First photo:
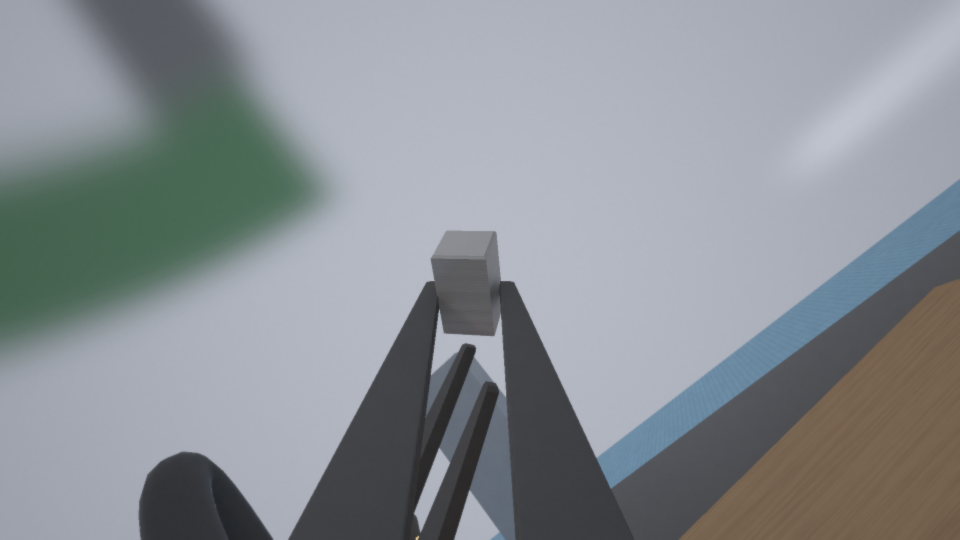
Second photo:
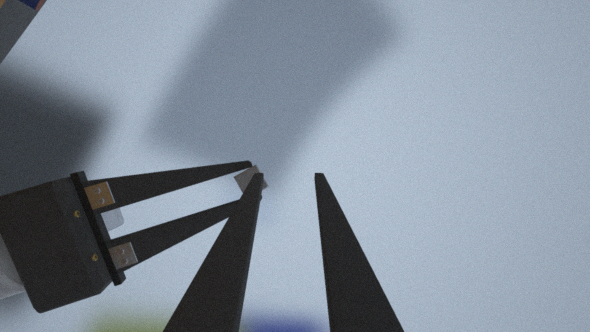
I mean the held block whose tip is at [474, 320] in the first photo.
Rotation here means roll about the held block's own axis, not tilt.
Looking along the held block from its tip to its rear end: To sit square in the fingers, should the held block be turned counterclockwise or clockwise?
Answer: Clockwise
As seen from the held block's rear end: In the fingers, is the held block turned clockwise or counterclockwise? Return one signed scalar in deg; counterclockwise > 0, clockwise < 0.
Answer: -12
